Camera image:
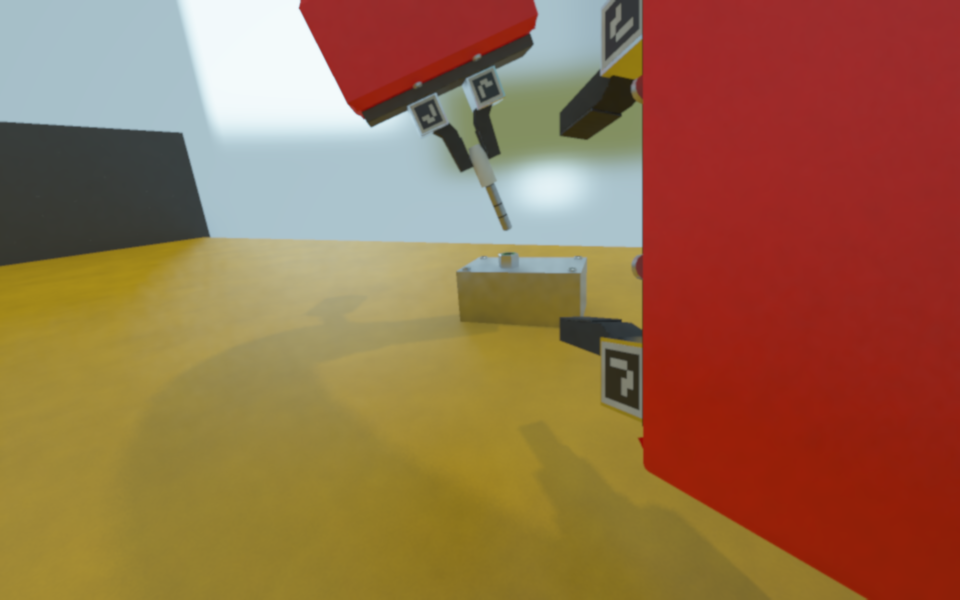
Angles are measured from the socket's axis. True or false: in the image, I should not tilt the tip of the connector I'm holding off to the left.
False

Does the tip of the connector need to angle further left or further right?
Further left

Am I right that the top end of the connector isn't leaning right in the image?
Yes
